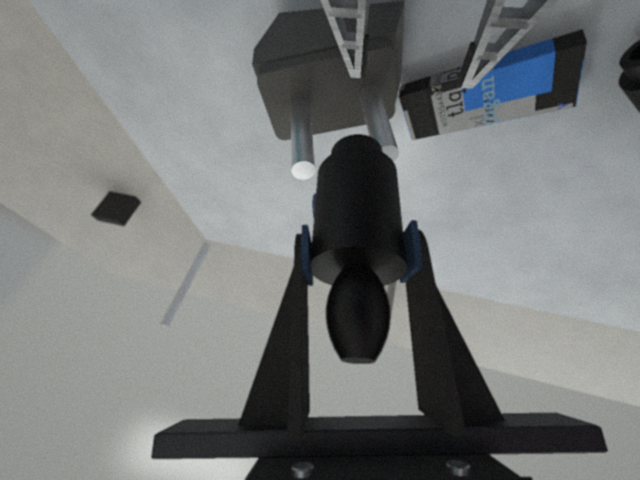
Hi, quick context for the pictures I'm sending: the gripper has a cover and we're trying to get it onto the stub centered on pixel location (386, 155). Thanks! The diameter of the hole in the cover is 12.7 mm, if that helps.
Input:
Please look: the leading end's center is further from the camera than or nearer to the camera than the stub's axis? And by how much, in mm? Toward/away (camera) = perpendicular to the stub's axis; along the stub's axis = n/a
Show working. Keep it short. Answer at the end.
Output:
Leading end at (356, 154), stub at (386, 155)
Gap along the axis ≈ 19.2 mm
Pushed straight on, it lands at (350, 125)
Its miss has a component of 39.0 px nearer to the camera
Scale that way ≈ 1.67 px/mm
Offset = 39.0 / 1.67 = 23.4 mm
Answer: 23.4 mm nearer
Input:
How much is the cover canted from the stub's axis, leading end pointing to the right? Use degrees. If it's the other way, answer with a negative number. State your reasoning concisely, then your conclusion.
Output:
Leading end at (356, 154)
50 mm back along its center line: (357, 262)
If it were straight, that would be at (377, 259)
The difference has a component of 20.1 px to the left
At about 3.1 px/mm, that's 20.1 / 3.1 = 6.5 mm
Its rear end leans asin(6.5 / 50) = 7° that way, so its leading end points to the right
Answer: 7
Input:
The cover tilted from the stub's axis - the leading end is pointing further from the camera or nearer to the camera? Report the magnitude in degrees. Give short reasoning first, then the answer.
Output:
Leading end at (356, 154)
50 mm back along its center line: (357, 262)
If it were straight, that would be at (377, 259)
The difference has a component of 0.1 px nearer to the camera
At about 1.52 px/mm, that's 0.1 / 1.52 = 0.1 mm
Its rear end leans asin(0.1 / 50) = 0° that way
Answer: 0°
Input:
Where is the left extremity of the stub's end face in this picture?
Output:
(374, 159)
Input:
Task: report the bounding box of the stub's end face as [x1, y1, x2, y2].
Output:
[374, 145, 399, 164]
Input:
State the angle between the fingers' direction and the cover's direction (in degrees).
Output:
13
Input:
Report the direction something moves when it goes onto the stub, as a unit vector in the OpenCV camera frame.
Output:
[-0.07, -0.83, 0.55]
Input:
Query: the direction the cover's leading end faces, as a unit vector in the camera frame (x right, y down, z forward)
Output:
[0.06, -0.85, 0.52]
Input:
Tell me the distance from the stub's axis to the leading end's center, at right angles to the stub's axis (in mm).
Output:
26.6
